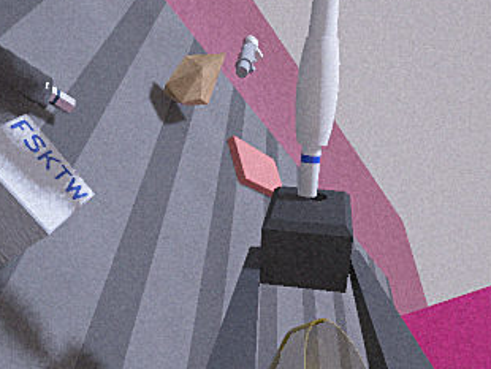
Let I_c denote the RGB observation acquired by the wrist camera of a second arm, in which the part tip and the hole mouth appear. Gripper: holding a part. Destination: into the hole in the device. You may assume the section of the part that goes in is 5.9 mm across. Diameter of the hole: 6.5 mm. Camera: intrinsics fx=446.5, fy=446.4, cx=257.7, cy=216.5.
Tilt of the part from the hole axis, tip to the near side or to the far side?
Near side
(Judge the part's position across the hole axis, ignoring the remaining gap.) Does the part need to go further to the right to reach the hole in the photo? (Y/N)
Y
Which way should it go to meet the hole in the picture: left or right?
Right
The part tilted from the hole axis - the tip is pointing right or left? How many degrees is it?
Left, 1°
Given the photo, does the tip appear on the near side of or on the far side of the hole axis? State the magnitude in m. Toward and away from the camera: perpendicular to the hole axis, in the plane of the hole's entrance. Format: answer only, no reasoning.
Near side, 0.001 m
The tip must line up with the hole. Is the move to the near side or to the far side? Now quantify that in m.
Far side, 0.001 m
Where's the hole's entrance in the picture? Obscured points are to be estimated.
(317, 196)
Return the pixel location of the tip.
(306, 195)
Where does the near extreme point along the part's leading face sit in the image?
(306, 197)
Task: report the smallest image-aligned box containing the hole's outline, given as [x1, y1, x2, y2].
[306, 192, 327, 200]
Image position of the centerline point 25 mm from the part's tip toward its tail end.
(314, 114)
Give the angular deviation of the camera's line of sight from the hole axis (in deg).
67°
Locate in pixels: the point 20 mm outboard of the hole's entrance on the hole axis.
(322, 135)
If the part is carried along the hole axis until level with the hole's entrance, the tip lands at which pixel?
(306, 196)
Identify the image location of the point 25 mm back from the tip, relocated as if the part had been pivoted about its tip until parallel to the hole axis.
(313, 116)
